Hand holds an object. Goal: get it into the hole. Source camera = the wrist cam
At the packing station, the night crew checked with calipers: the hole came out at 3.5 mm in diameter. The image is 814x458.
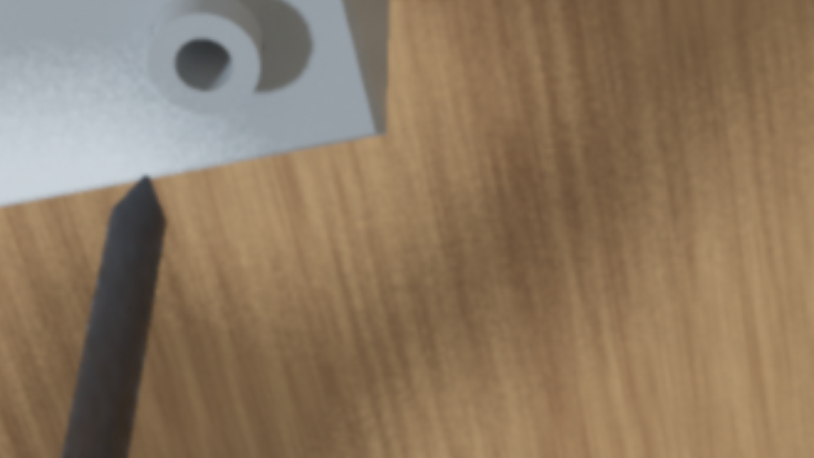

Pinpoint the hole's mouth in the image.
(203, 65)

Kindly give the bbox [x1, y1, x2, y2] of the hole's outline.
[174, 38, 233, 91]

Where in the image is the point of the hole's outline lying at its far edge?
(199, 90)

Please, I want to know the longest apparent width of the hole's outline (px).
59 px

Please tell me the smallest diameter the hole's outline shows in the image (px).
52 px

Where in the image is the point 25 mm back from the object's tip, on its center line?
(96, 447)

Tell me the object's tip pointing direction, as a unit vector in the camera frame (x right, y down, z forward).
[0.00, -0.64, 0.77]

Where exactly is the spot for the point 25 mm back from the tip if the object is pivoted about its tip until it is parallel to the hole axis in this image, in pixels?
(97, 452)

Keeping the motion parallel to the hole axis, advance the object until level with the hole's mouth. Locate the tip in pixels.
(165, 65)

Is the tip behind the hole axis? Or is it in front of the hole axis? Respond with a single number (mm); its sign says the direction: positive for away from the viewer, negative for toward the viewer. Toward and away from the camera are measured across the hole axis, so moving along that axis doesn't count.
0.5

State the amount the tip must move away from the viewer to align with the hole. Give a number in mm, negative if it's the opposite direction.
-0.5

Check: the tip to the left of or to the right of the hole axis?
Left

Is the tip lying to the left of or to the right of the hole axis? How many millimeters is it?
Left, 2.2 mm

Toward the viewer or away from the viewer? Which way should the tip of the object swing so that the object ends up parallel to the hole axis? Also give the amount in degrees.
Toward, 1°

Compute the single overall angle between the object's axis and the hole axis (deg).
1°
